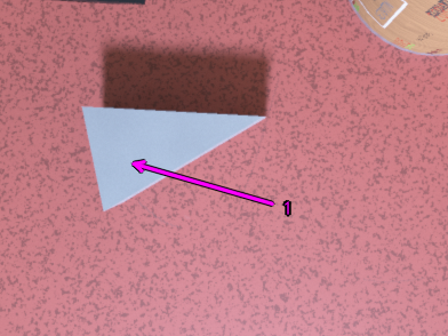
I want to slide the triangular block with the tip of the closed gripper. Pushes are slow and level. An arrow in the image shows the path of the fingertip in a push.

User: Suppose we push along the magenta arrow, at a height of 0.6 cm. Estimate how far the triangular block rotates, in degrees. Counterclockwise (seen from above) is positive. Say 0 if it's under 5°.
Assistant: -31
